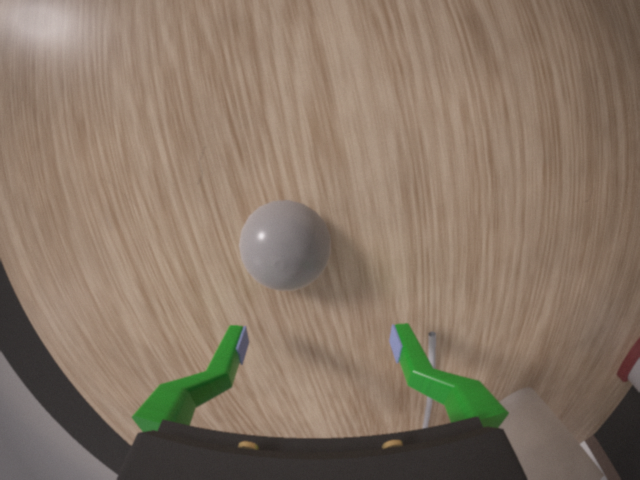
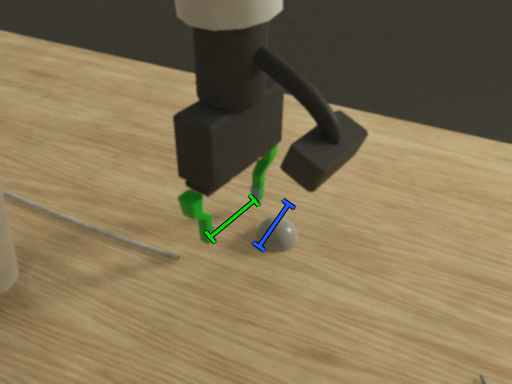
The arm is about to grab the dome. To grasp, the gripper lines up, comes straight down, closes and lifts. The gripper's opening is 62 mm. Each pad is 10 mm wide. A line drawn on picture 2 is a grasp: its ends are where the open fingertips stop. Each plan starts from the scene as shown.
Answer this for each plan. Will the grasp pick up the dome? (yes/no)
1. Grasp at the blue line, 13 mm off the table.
no
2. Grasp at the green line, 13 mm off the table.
no
